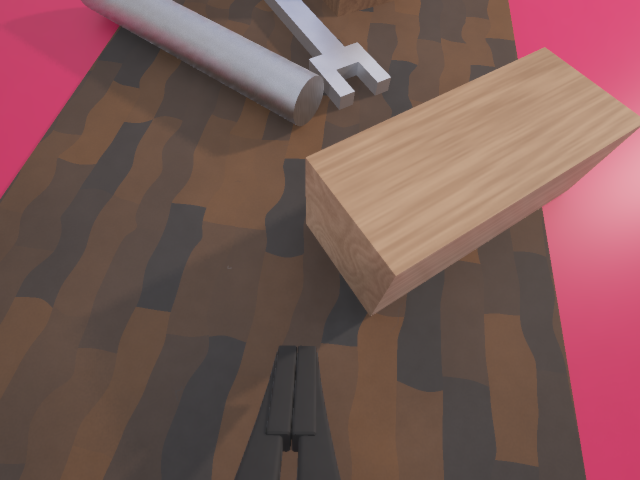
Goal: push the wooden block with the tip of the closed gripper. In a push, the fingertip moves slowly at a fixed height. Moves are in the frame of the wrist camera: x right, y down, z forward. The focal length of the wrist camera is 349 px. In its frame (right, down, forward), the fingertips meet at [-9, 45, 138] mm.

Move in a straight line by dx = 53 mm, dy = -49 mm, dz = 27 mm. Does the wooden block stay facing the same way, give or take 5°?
Yes.

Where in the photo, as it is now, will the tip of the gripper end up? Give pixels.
[412, 231]
